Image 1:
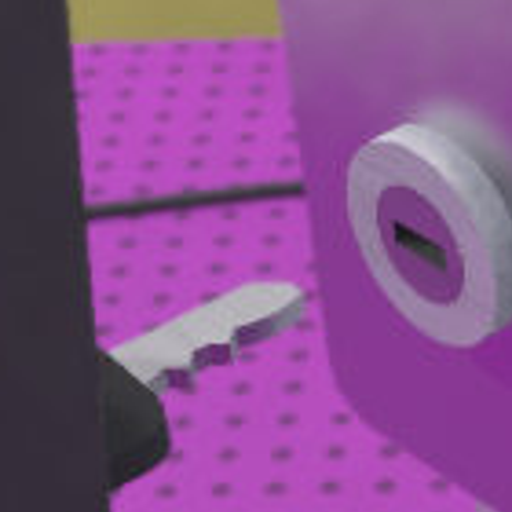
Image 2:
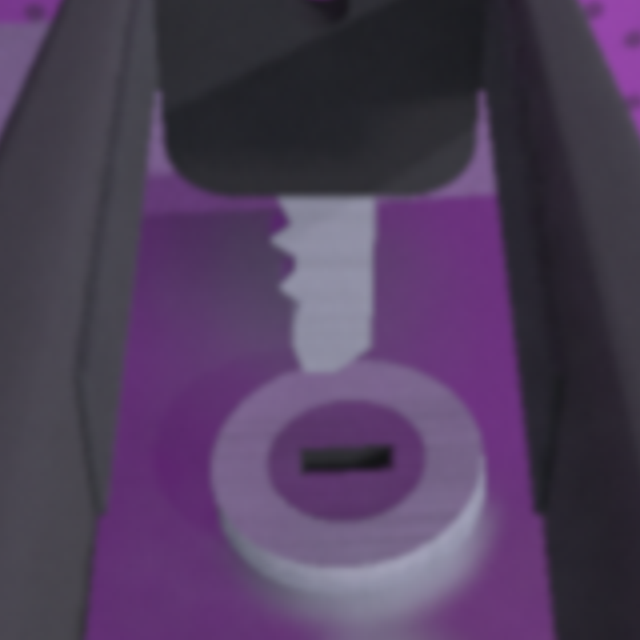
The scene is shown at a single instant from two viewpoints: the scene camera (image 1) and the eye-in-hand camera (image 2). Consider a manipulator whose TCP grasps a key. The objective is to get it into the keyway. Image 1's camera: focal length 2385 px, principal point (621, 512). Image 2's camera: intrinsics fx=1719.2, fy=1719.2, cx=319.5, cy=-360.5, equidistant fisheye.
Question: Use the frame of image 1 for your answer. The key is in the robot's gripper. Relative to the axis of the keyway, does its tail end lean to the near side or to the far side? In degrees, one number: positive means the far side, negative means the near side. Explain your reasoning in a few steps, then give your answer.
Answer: Tip at (297, 298)
20 mm back along its center line: (120, 386)
If it were straight, that would be at (130, 391)
The difference has a component of 6.7 px to the far side
At about 4.19 px/mm, that's 6.7 / 4.19 = 1.6 mm
Its tail end leans asin(1.6 / 20) = 5° that way, so its tip points to the near side
Answer: +5

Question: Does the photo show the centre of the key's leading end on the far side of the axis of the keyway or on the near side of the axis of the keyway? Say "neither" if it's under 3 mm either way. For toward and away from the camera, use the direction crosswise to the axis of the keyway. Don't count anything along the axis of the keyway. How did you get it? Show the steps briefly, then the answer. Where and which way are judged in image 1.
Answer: Image 1: tip at (297, 298), keyway at (419, 245)
Image 2: tip at (319, 360), keyway at (346, 459)
Let g be the gap along the axis, d the offset away from image 1's camera, and s the offset downward in image 1
s ≈ -1.3 mm
In image 1 it looks 12.9 mm out along the axis: 0.86 g + 0.51 d = 12.9
In image 2 it looks -1.0 mm across the axis (right is positive): 0.82 d - 0.57 s = -1.0
Solving: g = 16.3 mm, d = -2.1 mm
Answer: neither

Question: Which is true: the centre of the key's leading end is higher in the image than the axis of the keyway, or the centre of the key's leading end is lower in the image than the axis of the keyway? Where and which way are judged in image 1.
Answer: higher

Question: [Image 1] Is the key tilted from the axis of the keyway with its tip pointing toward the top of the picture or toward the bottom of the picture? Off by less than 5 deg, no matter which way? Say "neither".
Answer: neither
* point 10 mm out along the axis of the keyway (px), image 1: (344, 287)
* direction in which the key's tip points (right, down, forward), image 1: [0.77, -0.45, 0.45]
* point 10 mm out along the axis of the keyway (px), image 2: (336, 387)
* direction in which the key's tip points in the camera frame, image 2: [0.00, 0.91, 0.41]
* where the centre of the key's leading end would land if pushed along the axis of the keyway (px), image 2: (337, 482)
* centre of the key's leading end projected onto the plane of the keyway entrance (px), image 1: (423, 228)
